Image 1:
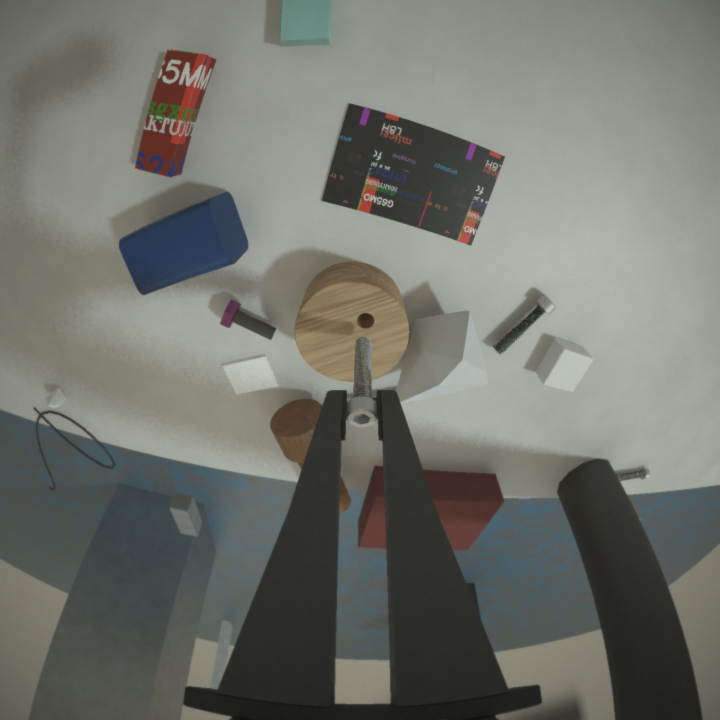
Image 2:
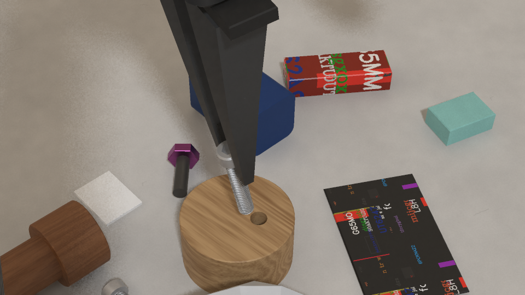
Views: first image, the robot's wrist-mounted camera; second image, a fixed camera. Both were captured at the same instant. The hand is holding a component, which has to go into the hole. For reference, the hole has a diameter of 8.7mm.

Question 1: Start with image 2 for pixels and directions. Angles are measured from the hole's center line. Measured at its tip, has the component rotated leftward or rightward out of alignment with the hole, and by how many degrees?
Rightward, 9°
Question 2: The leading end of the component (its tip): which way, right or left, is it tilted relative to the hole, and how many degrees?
Right, 9°
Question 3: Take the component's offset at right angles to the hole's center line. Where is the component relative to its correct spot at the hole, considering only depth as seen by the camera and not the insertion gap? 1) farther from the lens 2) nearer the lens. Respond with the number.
2
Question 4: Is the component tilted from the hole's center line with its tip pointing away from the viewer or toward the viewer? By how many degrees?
Away, 4°
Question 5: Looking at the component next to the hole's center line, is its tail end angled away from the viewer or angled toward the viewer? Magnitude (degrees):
Toward, 4°
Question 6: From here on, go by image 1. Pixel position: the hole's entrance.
[365, 320]
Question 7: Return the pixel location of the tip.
[363, 342]
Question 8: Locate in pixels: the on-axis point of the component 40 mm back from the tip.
[362, 406]
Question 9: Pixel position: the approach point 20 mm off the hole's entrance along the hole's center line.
[366, 341]
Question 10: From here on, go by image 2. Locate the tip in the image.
[246, 208]
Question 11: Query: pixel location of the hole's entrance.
[258, 218]
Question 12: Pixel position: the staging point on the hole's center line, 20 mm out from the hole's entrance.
[258, 192]
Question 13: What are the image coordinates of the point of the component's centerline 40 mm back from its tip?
[231, 157]
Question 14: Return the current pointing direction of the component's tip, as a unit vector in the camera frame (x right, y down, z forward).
[0.16, 0.64, 0.75]
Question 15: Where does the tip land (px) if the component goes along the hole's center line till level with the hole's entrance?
[246, 221]
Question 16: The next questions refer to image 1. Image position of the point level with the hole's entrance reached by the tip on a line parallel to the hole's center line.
[363, 332]
